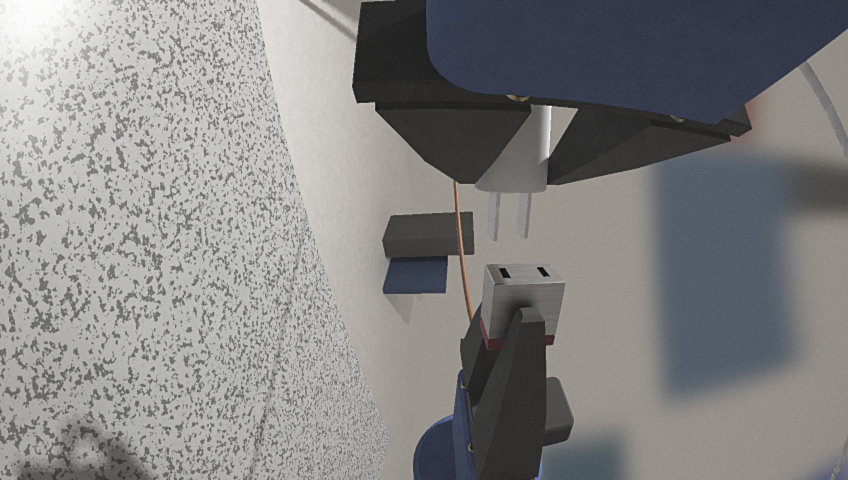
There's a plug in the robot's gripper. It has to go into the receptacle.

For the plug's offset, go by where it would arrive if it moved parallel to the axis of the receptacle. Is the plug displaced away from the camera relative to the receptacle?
Yes

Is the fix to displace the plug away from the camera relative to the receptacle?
No

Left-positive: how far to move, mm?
-7 mm
